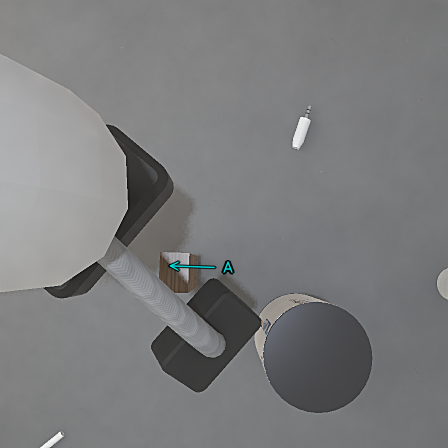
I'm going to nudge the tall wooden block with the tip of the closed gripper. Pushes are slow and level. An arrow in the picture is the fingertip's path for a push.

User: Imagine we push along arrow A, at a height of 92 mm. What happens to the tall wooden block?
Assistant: It starts to tip over.
